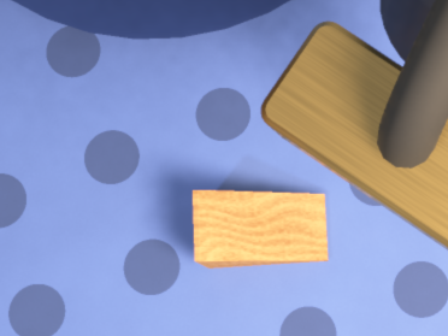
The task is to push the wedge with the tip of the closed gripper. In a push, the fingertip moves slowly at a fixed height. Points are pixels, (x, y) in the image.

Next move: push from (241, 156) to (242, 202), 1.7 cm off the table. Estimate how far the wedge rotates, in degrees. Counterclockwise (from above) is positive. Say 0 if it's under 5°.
0
